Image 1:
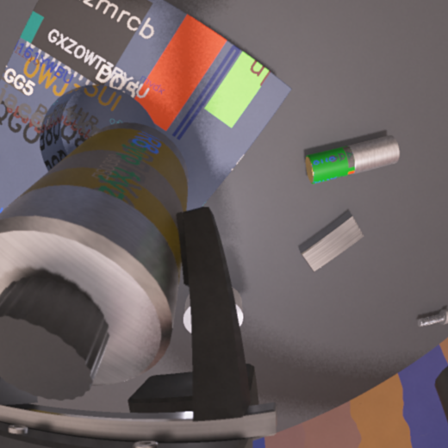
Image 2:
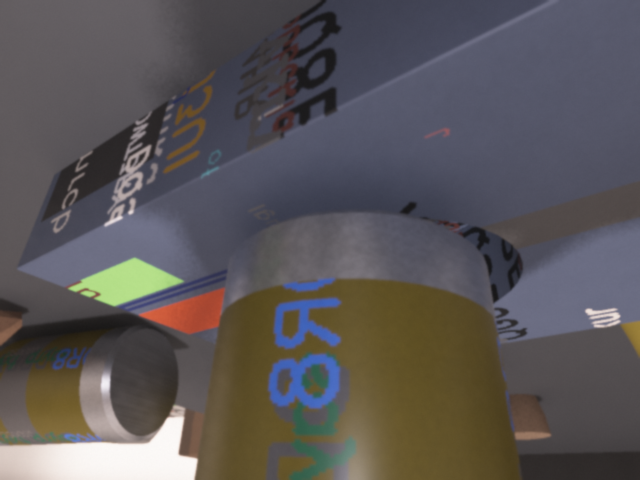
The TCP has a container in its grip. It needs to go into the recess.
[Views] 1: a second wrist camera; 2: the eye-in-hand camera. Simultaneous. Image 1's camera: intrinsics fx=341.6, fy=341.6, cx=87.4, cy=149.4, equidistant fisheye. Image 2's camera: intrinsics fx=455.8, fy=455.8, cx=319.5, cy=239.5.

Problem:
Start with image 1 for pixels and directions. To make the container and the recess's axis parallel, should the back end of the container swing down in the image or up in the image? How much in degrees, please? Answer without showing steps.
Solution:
down, 1°

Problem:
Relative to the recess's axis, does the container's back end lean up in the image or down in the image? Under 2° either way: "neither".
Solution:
neither

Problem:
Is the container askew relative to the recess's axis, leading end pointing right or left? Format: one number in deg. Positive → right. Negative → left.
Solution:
-1

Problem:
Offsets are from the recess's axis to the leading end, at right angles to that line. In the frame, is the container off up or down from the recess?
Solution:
down

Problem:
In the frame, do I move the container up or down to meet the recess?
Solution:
up
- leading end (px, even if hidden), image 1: (130, 178)
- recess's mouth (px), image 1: (97, 148)
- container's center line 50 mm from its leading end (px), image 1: (99, 238)
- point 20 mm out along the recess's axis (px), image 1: (82, 163)
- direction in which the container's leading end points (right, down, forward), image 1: [0.30, -0.28, 0.91]
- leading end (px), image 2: (354, 273)
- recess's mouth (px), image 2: (395, 284)
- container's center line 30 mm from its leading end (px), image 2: (354, 437)
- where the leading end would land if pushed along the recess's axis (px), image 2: (354, 249)
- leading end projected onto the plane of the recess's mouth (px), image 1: (133, 173)

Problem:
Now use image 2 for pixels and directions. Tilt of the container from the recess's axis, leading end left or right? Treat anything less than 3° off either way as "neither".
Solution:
neither

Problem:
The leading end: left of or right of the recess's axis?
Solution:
left

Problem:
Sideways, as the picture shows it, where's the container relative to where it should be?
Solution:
Too far left
